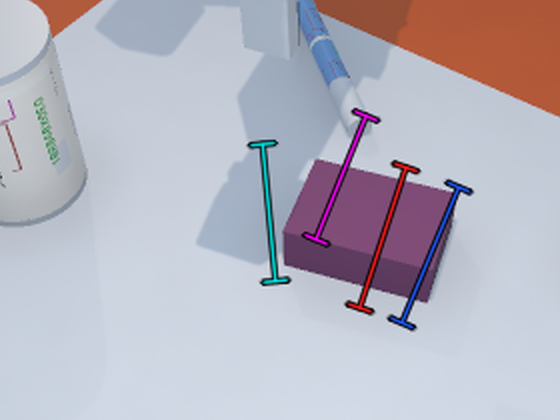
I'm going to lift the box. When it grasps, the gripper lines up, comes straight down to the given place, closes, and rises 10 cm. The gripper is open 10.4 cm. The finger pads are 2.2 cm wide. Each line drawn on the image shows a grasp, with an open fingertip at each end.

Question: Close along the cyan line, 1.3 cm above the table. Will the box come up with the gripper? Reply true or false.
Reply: false
